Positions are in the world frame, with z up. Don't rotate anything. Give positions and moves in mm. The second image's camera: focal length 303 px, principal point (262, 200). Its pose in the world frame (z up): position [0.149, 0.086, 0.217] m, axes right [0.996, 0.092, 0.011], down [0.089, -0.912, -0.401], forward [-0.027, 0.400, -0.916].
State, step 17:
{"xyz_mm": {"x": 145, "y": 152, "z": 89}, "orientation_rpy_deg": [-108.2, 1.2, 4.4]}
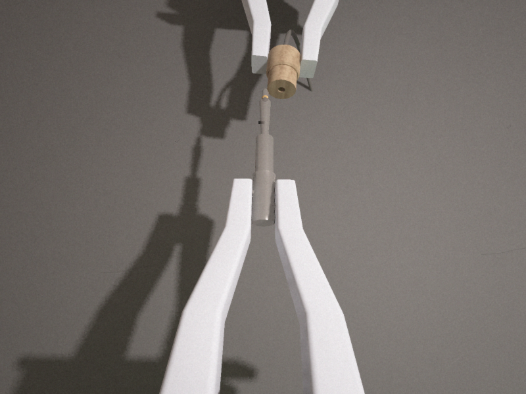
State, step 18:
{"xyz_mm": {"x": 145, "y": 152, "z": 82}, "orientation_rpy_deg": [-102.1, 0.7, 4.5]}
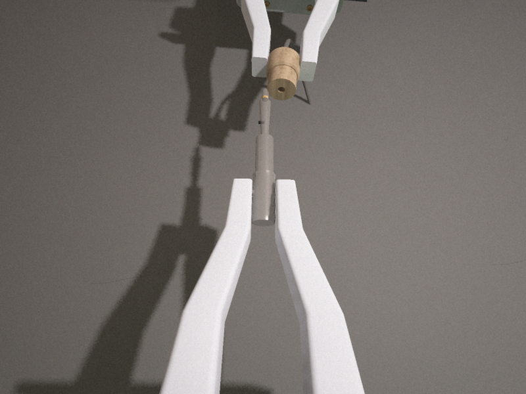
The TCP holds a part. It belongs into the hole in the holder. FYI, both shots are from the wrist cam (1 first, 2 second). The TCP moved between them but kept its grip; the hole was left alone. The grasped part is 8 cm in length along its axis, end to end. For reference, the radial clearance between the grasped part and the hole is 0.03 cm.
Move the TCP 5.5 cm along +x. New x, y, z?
{"x": 200, "y": 152, "z": 82}

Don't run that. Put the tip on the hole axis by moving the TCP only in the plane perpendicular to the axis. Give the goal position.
{"x": 154, "y": 152, "z": 82}

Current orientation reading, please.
[-102.1, 0.7, 4.5]
